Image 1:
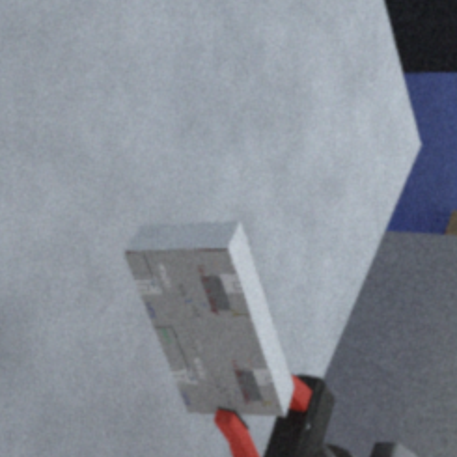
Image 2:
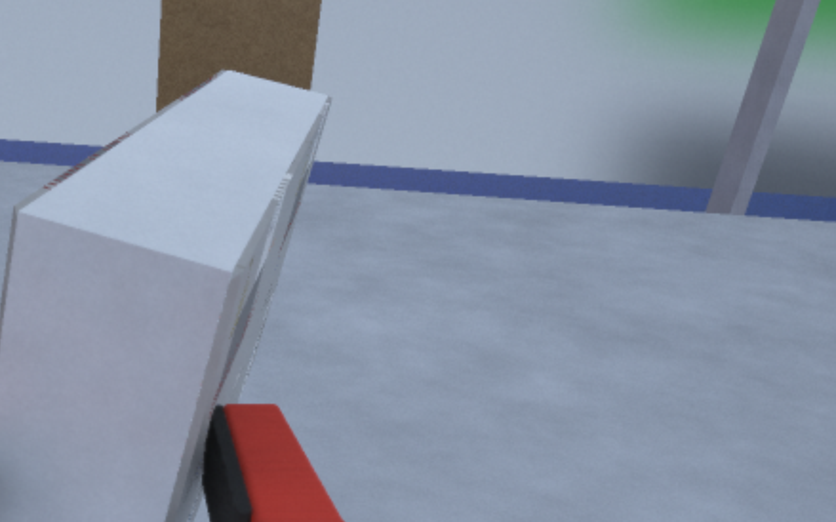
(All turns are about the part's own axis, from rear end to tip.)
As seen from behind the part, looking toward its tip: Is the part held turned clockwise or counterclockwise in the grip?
clockwise
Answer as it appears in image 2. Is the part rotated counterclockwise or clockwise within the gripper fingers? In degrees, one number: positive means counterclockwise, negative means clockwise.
-9.7
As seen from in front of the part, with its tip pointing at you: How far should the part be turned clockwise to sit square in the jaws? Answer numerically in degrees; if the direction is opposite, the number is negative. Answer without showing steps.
+9.7
